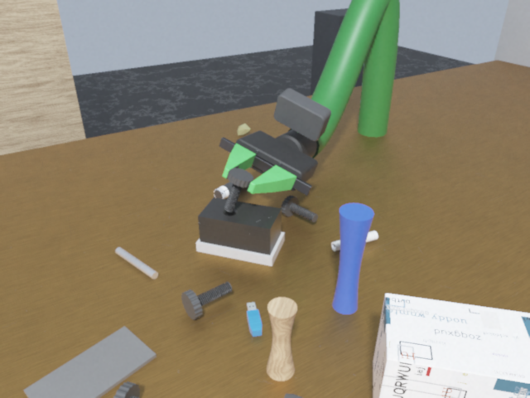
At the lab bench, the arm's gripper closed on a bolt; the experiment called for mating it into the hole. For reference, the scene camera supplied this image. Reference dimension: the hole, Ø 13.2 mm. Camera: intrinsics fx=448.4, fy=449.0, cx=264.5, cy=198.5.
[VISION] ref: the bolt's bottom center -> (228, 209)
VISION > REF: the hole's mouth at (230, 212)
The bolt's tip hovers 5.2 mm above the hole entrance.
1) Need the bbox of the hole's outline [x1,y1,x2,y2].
[224, 209, 235, 214]

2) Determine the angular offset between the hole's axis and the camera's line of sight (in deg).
58 degrees

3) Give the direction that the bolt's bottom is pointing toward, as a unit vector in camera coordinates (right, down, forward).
[-0.33, 0.82, 0.47]

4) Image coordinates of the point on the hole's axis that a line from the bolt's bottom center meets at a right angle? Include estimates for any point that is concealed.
(230, 208)

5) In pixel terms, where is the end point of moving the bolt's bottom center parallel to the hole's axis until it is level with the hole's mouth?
(229, 213)

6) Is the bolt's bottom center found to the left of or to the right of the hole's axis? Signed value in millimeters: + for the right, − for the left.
-2

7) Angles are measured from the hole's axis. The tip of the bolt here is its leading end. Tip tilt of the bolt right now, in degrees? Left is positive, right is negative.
+19°

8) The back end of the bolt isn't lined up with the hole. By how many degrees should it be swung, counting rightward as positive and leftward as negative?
-19°

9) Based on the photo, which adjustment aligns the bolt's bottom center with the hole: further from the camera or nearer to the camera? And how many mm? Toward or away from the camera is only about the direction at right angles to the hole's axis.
Unclear from this view: somewhere between 0 mm and 10 mm further. I'd look again from closer, or from another side.
